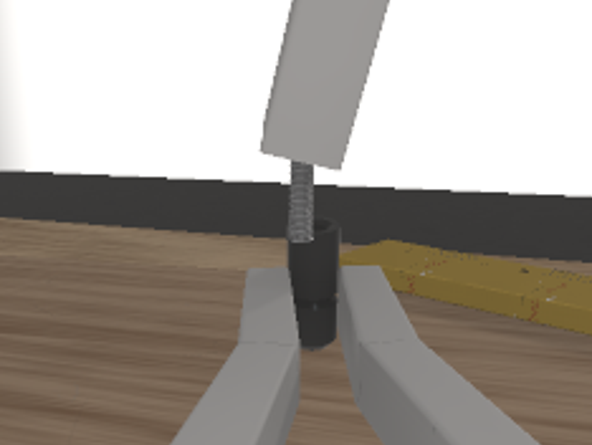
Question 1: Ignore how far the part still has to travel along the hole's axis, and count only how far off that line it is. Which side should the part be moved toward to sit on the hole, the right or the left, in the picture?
right

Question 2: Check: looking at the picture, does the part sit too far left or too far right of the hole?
Too far left

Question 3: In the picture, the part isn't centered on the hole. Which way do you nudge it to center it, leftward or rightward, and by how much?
Rightward, 2 mm

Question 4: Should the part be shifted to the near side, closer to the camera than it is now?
No

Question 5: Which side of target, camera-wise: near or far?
Near.
